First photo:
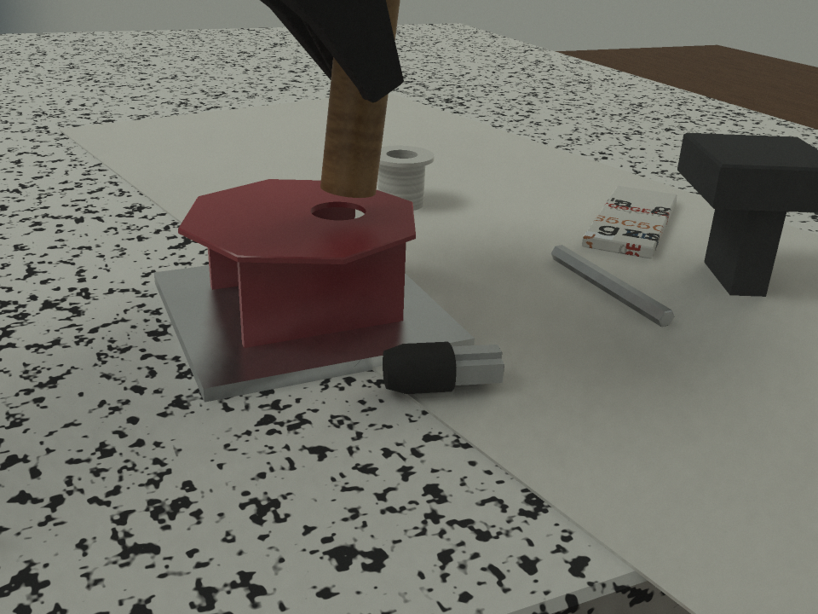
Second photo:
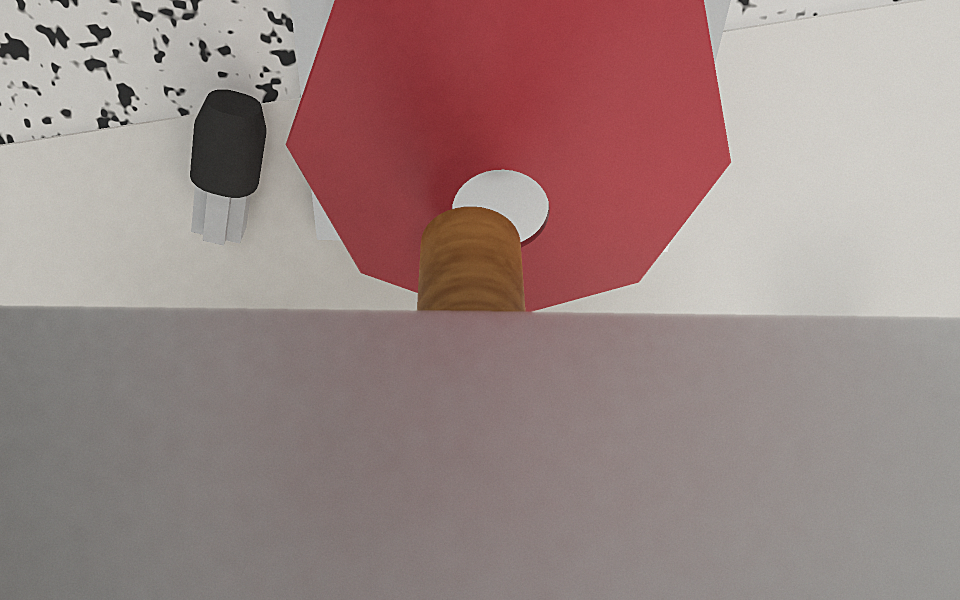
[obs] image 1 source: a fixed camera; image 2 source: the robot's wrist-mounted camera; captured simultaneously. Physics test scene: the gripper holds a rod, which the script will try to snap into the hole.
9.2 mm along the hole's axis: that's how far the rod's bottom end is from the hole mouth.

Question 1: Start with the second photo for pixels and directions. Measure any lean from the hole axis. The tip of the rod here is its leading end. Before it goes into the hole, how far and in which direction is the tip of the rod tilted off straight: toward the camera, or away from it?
7° toward the camera
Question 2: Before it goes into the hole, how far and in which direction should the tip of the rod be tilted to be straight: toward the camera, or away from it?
7° away from the camera
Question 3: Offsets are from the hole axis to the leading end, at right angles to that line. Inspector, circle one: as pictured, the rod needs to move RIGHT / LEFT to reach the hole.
Right
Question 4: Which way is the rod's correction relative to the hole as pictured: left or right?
Right
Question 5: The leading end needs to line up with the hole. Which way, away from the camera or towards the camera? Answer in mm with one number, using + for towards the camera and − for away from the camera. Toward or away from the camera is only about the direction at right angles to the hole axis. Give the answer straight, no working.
1.1
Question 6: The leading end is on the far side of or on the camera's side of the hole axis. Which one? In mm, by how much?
Far side, 1.1 mm
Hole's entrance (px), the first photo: (338, 210)
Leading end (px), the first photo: (348, 189)
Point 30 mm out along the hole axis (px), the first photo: (338, 123)
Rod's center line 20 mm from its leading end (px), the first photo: (354, 130)
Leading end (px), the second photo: (470, 245)
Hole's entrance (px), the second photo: (500, 212)
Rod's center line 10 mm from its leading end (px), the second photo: (470, 283)
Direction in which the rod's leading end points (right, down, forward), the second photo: [-0.01, -0.73, 0.68]
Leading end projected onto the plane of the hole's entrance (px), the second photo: (471, 217)
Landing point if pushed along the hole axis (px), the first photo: (348, 215)
